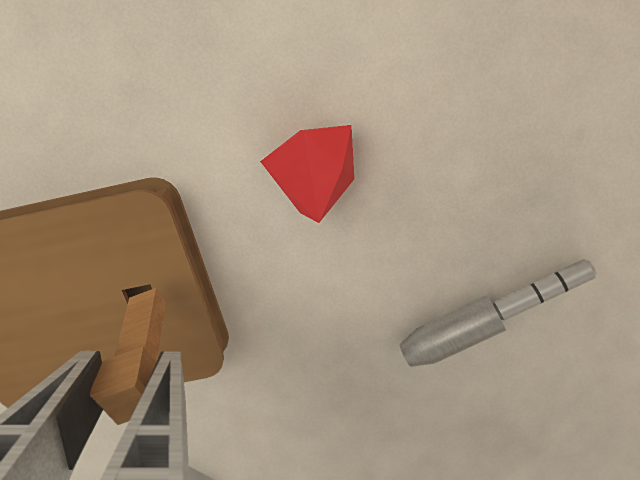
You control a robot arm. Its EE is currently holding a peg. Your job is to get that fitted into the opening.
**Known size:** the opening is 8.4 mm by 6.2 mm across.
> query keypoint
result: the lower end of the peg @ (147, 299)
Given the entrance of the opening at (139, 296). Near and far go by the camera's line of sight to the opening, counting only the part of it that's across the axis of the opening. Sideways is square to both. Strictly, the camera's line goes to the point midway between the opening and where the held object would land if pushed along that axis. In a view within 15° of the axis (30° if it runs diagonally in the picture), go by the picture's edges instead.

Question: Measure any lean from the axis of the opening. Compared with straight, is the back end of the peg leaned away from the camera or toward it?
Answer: Away from the camera
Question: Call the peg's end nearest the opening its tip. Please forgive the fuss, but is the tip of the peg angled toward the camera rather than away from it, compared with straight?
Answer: Yes
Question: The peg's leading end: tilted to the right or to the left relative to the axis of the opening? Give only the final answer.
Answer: Left
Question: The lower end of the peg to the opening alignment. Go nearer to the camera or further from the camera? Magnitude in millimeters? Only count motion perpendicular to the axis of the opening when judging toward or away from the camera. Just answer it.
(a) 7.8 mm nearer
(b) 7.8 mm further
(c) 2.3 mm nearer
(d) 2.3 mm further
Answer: b
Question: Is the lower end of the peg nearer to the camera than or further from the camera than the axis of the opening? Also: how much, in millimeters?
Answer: Nearer, 7.8 mm
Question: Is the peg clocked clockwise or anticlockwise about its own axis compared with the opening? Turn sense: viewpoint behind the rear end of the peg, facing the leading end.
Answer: Anticlockwise
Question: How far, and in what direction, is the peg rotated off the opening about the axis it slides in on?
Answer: 7 degrees counterclockwise
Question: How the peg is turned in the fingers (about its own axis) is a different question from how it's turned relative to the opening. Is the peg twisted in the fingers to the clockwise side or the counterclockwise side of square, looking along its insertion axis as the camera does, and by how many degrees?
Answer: the counterclockwise side, 21 degrees
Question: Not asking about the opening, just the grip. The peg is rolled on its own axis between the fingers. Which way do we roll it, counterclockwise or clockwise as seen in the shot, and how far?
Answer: Clockwise, 21°
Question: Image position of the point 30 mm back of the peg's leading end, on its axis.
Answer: (129, 390)
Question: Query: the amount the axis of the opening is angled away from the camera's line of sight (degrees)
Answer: 35°
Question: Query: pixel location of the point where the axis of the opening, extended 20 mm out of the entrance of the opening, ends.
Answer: (115, 338)
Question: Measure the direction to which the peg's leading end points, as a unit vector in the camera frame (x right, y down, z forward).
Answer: [-0.15, -0.53, 0.83]
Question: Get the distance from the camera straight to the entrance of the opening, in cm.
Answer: 15.4 cm
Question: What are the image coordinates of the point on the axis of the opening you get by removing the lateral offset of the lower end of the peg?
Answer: (127, 318)
